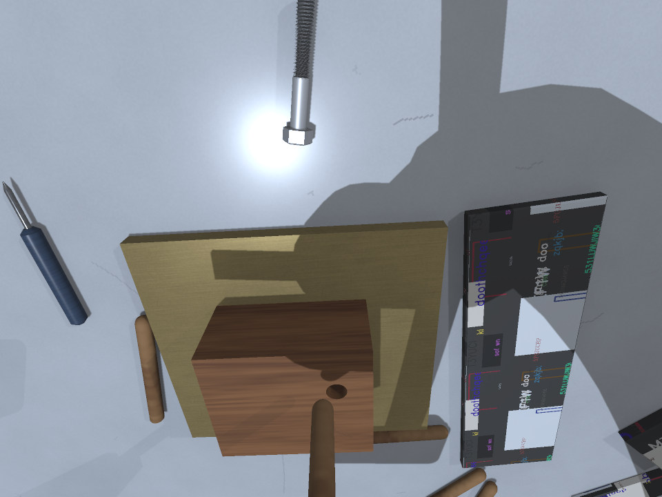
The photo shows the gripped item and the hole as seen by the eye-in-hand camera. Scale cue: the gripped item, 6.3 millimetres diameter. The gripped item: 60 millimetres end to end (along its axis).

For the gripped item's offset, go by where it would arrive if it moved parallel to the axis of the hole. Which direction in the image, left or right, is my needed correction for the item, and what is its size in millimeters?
Right, 4.2 mm
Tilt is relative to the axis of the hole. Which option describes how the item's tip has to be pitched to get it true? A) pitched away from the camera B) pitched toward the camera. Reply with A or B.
B
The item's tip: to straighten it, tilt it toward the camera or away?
Toward, by 3°.
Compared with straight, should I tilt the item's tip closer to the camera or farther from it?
Closer to the camera.
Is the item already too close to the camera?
Yes
